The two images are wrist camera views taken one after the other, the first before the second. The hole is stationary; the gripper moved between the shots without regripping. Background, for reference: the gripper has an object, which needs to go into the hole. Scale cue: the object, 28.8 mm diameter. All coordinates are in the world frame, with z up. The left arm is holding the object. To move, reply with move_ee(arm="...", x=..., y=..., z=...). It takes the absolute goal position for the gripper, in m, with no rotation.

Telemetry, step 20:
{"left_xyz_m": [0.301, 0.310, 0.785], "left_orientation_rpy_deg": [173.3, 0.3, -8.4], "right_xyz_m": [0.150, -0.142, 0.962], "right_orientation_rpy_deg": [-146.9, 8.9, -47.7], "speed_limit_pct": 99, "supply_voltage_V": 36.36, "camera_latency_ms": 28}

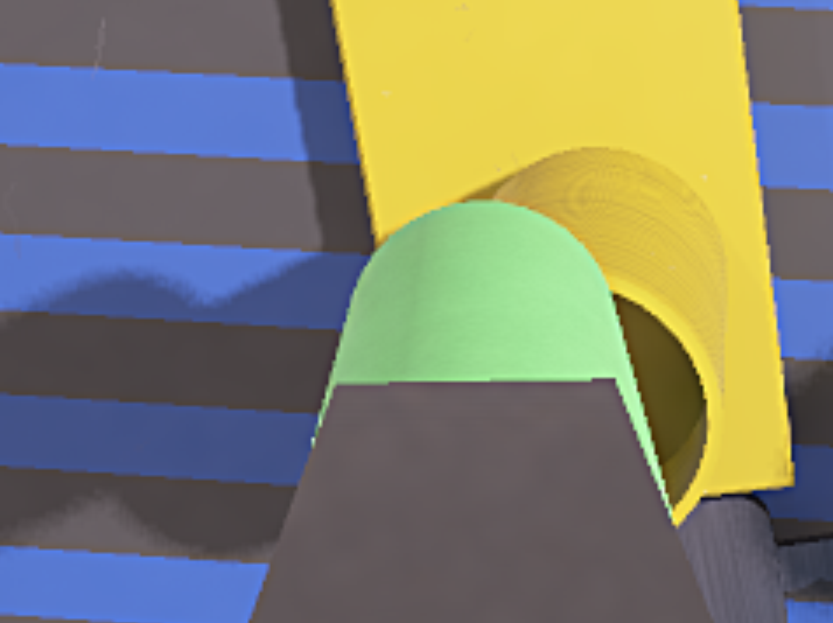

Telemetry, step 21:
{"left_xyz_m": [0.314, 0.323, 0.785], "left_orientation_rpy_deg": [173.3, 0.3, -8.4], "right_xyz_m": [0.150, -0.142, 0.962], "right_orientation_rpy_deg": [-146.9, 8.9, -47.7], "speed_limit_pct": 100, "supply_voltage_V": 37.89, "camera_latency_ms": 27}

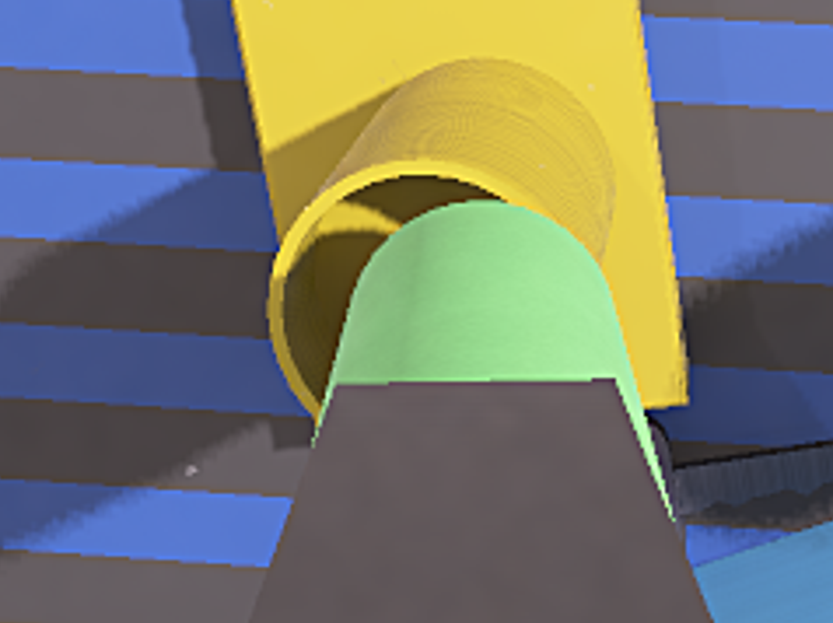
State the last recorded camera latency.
27 ms
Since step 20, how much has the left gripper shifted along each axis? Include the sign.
[0.013, 0.013, 0.000]
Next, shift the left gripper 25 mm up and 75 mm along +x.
move_ee(arm="left", x=0.389, y=0.323, z=0.810)
